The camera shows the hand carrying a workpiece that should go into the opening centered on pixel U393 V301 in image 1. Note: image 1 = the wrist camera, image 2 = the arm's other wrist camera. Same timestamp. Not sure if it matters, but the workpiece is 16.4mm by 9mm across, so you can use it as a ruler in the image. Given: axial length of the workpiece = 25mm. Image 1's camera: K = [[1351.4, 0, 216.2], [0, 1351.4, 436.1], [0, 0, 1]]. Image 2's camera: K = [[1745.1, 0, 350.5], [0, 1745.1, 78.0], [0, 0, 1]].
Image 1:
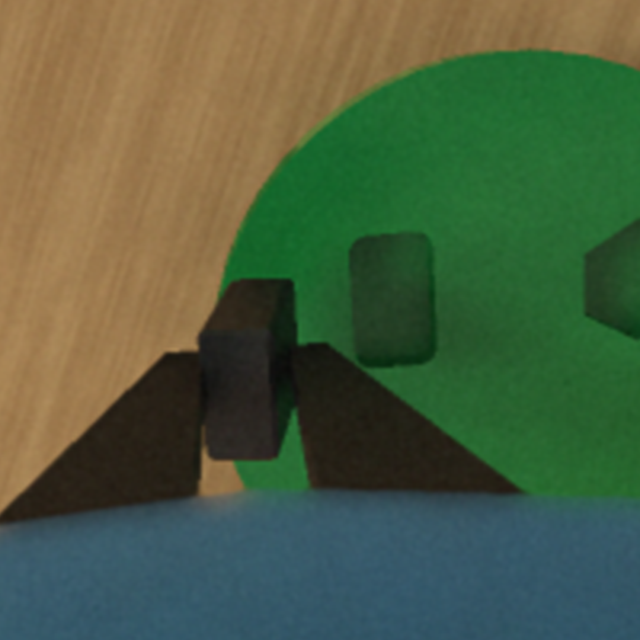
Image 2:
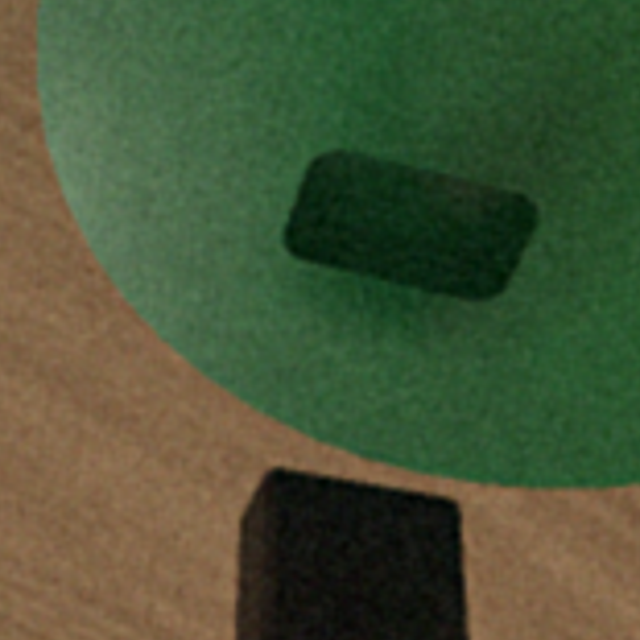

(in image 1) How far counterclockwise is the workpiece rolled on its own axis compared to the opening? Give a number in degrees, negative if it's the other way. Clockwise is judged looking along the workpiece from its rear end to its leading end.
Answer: -1

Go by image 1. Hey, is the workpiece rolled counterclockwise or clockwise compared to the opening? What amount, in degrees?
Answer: 1° clockwise

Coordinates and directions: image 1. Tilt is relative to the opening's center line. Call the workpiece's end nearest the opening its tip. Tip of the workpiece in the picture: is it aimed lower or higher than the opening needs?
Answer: higher

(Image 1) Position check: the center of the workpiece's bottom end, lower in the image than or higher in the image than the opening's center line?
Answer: lower

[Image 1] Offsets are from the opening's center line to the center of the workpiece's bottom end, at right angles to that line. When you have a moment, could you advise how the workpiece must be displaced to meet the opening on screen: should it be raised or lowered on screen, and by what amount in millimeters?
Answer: Raised, 2.3 mm

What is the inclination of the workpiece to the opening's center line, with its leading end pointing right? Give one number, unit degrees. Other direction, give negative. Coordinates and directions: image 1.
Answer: +9
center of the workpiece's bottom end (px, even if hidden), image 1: (264,336)
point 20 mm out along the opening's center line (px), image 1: (411,331)
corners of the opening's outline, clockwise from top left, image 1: (347,237), (432,229), (438,363), (355,370)
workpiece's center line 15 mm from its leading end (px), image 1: (249,371)
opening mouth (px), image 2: (410,227)
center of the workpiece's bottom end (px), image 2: (349,507)
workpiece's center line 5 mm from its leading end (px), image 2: (350,562)
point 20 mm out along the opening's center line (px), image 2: (418,404)
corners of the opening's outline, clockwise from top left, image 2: (316,141), (549,199), (498,307), (274,254)
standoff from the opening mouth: 13.1 mm
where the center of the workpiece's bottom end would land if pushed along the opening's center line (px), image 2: (349,391)
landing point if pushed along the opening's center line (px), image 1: (262,316)

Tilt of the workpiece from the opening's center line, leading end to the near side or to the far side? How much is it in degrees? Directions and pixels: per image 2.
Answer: 10° to the near side

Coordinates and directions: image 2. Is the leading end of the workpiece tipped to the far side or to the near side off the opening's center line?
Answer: near side
